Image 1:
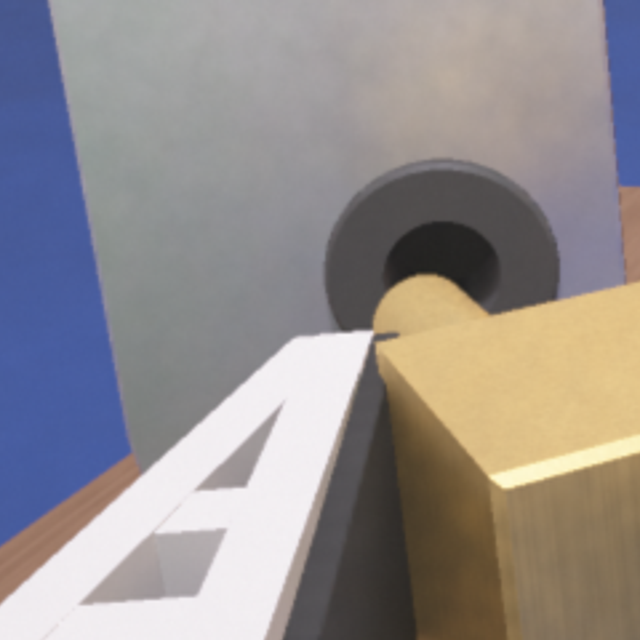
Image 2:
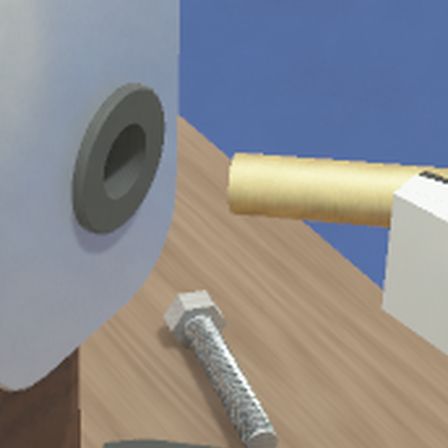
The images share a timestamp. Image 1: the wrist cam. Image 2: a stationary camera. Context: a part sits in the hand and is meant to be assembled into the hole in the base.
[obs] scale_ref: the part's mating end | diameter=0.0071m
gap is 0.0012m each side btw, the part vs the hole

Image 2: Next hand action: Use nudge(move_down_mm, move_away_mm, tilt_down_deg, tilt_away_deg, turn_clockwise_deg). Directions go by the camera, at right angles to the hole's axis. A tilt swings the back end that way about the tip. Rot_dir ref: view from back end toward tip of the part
nudge(1.5, 2.3, 13, -13, 0)

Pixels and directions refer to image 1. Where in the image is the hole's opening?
(442, 276)

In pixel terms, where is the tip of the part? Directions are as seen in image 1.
(422, 324)

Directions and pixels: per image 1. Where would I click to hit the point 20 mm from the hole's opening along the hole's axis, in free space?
(439, 385)

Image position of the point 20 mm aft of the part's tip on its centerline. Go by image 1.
(518, 422)

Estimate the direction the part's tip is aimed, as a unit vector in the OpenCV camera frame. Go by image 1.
[-0.40, -0.17, 0.90]

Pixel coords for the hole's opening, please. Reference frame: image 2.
(125, 161)

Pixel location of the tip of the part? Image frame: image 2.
(234, 183)

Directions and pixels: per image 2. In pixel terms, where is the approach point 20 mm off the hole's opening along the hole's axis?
(275, 210)

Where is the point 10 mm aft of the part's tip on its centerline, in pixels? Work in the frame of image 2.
(323, 190)

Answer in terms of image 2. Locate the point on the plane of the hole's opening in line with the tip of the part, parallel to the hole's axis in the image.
(120, 146)

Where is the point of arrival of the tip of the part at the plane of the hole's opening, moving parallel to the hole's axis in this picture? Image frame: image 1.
(427, 247)

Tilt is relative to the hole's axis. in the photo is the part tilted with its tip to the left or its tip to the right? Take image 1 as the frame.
left

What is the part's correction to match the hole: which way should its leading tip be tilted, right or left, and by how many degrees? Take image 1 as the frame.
Right, 18 degrees
